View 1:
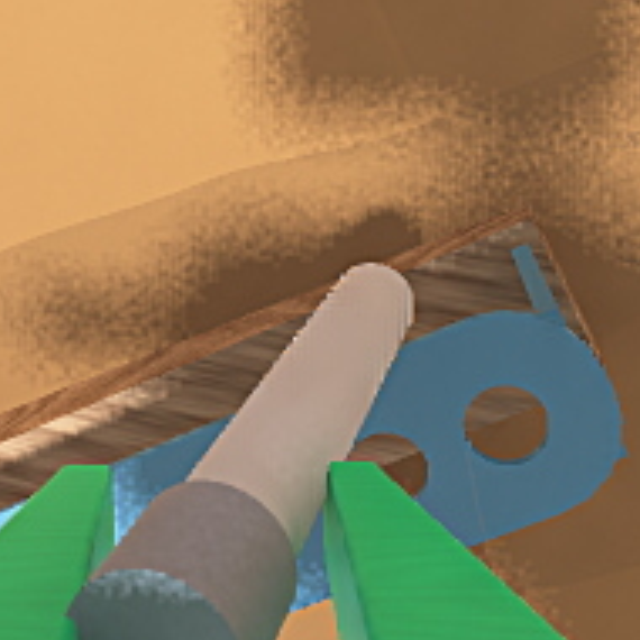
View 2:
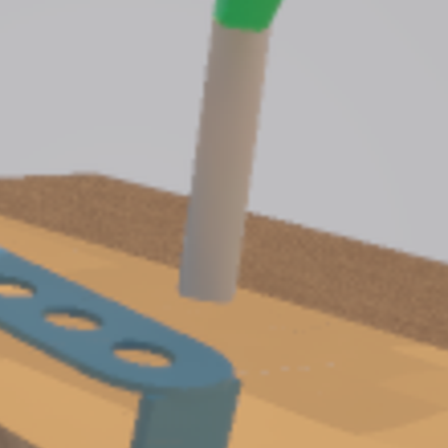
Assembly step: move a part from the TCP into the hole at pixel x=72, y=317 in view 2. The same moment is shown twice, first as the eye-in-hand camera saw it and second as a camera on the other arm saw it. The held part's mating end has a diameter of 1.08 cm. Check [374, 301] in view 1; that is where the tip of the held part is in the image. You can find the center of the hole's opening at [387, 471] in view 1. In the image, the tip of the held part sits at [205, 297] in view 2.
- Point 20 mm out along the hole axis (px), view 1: [386, 546]
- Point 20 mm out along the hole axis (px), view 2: [91, 210]
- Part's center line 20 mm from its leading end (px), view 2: [219, 191]
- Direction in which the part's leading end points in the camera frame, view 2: [-0.13, 0.98, 0.14]
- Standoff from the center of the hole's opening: 4.7 mm
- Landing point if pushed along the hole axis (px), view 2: [200, 321]
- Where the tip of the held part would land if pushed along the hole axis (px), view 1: [375, 290]

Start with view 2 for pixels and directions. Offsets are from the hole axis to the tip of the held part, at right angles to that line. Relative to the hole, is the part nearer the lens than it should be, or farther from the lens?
Farther

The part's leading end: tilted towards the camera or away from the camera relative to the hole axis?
Towards

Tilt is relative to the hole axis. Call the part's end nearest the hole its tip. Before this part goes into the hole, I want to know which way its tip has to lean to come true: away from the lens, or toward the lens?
Away from the lens

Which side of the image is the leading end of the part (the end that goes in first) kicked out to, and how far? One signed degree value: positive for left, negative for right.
-3°

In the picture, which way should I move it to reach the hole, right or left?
left
